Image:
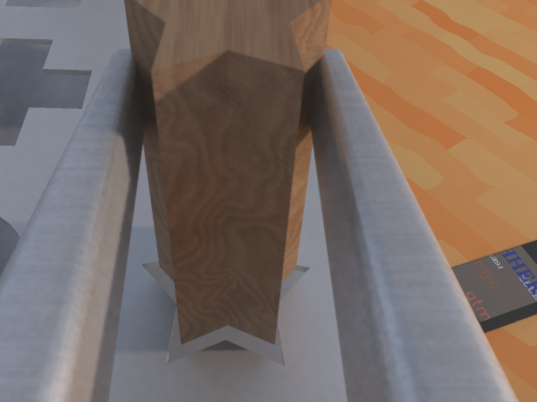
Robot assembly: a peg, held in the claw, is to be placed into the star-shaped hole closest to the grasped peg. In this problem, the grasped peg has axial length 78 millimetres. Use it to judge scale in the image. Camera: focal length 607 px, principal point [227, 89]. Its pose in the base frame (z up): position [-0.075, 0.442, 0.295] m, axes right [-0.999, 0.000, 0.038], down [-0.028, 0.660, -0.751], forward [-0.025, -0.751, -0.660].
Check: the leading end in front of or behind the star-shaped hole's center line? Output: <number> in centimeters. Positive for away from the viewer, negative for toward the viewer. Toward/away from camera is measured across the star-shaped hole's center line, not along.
0.00
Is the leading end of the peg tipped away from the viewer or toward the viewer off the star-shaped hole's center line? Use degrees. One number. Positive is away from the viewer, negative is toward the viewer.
0
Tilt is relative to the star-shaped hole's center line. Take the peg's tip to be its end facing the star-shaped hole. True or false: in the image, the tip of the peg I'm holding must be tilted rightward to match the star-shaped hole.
False
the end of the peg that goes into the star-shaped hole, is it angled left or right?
right
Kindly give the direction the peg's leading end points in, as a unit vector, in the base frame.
[-0.04, 0.00, -1.00]
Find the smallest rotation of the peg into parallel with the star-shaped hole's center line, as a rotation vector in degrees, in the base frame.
[0, -2, 0]
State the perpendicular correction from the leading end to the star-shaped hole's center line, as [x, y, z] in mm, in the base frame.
[0.4, 0.0, 0.0]
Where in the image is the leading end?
[227, 286]
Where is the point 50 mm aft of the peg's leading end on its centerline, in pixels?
[227, 140]
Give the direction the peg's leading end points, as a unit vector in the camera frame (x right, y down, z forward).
[0.00, 0.75, 0.66]
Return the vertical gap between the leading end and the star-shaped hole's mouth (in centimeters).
0.19 cm
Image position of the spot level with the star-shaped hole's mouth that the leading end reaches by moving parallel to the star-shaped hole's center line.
[227, 290]
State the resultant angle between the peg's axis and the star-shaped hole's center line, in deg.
2 degrees
